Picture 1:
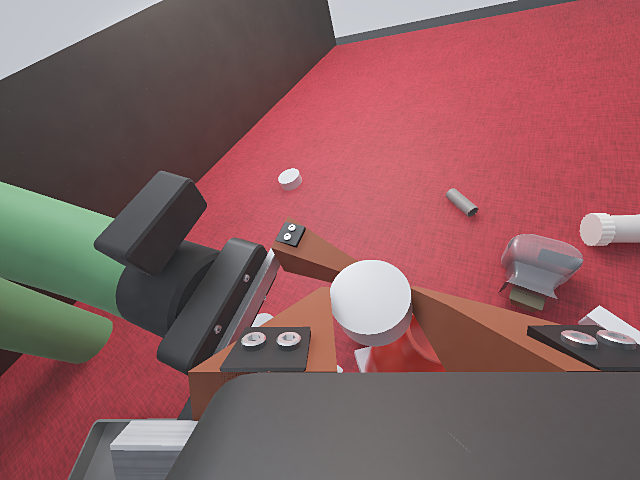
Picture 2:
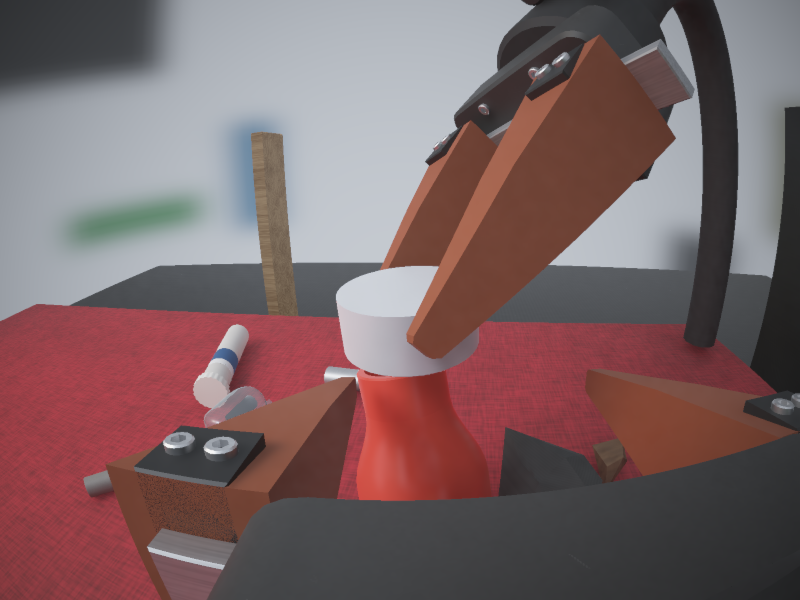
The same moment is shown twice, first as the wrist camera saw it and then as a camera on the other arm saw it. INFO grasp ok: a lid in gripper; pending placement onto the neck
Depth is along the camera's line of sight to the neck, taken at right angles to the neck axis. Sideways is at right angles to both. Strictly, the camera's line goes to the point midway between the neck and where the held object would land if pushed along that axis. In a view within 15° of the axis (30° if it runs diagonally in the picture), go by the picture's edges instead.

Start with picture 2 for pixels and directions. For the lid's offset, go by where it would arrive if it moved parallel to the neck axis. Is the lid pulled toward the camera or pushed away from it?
pulled
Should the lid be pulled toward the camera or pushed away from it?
pushed
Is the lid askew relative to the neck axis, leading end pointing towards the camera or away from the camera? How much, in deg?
16 degrees away
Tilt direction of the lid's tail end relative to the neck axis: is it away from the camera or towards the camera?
Towards
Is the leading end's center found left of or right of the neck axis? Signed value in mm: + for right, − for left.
5.5
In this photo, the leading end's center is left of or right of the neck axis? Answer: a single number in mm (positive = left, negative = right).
-5.5
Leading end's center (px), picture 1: (373, 308)
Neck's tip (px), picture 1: (435, 330)
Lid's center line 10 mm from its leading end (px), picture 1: (370, 299)
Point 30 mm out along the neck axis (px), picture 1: (456, 307)
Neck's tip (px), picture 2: (399, 364)
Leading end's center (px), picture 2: (411, 340)
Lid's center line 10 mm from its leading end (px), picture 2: (408, 310)
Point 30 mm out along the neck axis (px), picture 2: (385, 292)
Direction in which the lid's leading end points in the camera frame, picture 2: [0.09, 0.93, 0.37]
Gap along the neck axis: 16.6 mm
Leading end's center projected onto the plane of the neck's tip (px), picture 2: (420, 391)
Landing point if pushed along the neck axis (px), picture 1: (369, 320)
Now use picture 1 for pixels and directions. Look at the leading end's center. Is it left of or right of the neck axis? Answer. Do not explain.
Left
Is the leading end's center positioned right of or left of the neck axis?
Left
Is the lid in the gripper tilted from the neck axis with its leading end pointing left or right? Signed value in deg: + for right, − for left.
13
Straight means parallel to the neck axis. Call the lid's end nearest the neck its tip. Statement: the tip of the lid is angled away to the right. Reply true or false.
true
